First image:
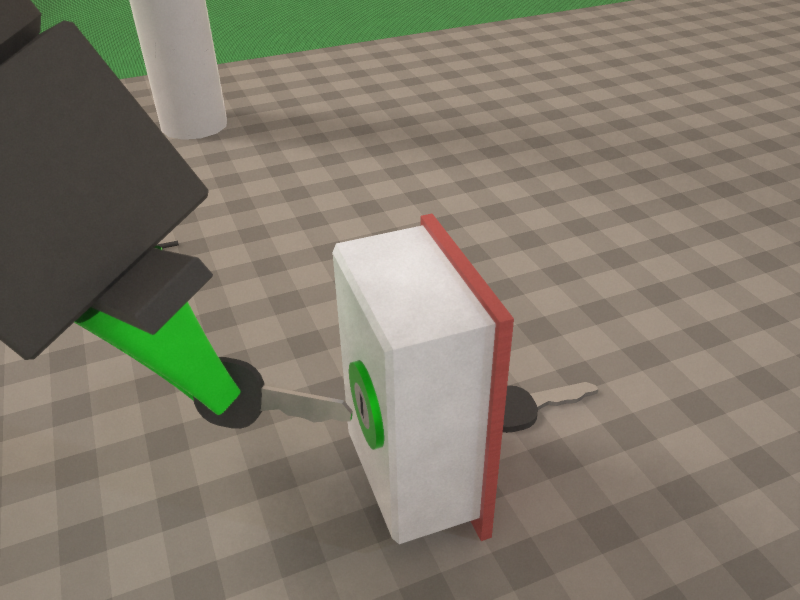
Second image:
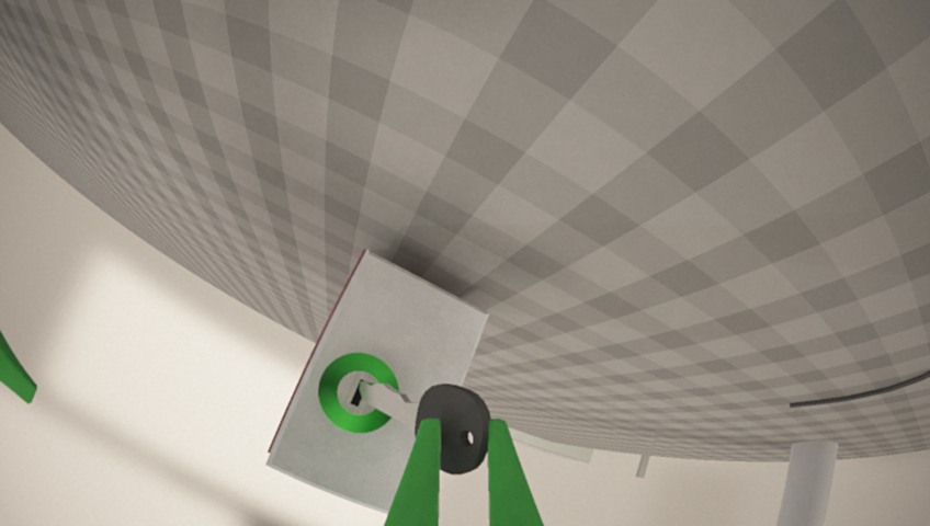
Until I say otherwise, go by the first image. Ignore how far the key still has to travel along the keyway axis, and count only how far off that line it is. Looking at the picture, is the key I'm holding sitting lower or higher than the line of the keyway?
lower
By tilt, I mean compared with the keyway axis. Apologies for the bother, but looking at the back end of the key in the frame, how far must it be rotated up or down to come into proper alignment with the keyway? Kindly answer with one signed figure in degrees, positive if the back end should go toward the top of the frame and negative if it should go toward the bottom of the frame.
-25°
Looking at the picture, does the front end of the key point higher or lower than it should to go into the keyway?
lower
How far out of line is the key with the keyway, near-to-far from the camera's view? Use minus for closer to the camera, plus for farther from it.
+1.7 mm
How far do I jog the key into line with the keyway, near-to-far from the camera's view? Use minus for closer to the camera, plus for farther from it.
-1.7 mm
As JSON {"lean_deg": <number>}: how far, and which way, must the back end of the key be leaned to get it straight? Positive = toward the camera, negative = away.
{"lean_deg": 20}
